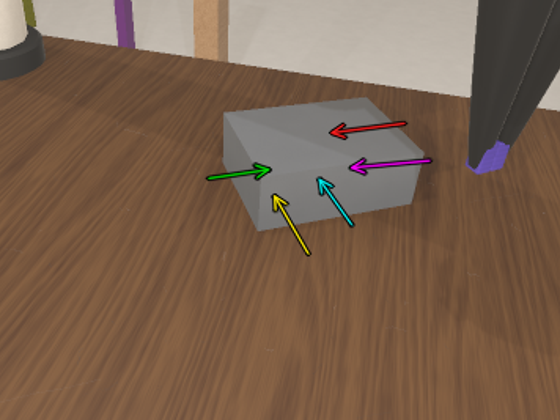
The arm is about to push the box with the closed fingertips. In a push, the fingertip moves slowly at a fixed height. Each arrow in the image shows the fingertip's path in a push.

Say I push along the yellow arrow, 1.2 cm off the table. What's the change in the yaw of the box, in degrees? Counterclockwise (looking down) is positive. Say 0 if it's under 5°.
-13
